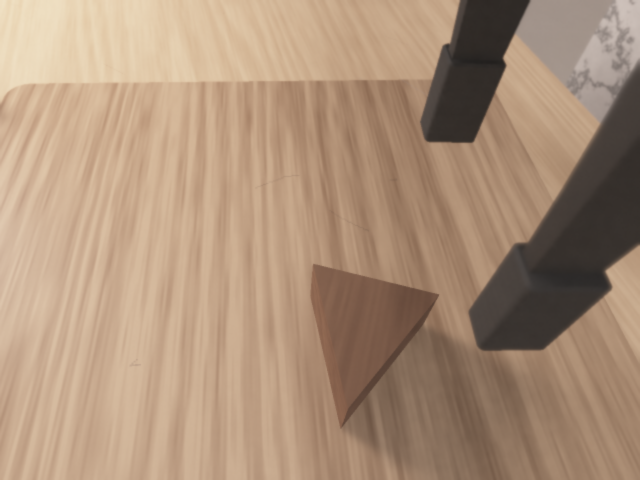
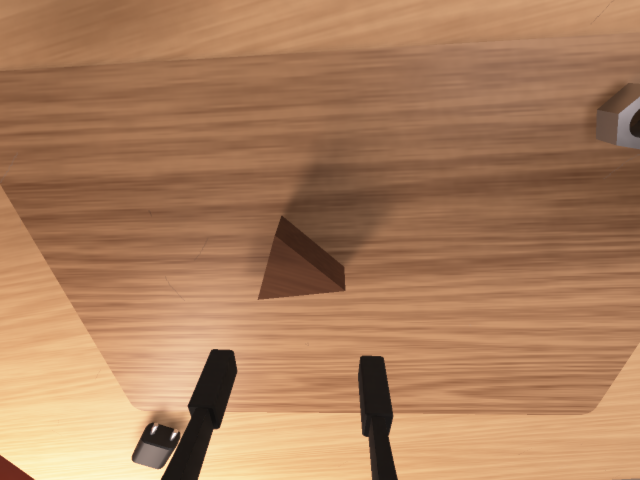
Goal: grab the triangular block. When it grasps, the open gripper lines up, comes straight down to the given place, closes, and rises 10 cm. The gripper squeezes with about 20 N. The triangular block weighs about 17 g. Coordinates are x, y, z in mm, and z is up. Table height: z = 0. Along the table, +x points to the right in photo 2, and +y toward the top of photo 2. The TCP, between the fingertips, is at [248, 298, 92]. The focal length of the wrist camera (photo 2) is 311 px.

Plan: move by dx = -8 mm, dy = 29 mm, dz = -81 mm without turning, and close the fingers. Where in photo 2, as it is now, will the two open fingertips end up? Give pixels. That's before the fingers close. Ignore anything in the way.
[255, 200] and [337, 202]

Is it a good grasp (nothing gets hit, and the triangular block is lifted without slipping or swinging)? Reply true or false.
false

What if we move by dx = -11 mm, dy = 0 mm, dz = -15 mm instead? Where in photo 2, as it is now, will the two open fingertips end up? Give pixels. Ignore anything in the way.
[220, 329] and [329, 333]

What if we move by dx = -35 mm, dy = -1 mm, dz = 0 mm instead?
[143, 359] and [263, 364]
